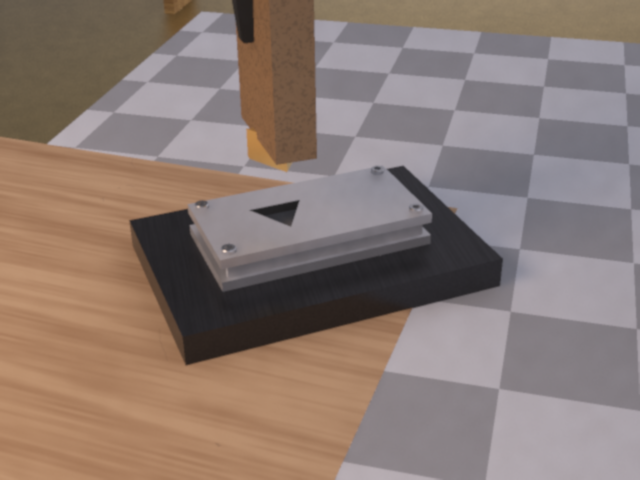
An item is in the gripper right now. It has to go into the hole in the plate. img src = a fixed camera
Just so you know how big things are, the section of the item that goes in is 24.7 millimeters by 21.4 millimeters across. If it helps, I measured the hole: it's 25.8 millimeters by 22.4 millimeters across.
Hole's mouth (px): (280, 212)
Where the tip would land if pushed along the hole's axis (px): (280, 212)
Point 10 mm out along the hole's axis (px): (279, 193)
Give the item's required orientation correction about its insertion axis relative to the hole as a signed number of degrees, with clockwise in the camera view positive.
-3°
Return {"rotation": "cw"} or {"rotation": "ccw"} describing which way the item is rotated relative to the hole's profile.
{"rotation": "cw"}
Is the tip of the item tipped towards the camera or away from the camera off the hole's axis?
Towards
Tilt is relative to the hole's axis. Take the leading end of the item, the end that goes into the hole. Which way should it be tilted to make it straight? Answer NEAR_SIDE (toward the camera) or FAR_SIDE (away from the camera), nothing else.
FAR_SIDE
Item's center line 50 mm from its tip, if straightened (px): (274, 55)
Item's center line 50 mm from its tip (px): (273, 53)
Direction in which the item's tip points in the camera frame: [0.02, 0.87, 0.49]
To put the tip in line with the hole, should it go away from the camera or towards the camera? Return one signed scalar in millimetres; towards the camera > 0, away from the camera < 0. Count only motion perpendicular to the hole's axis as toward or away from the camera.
-0.1
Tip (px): (278, 160)
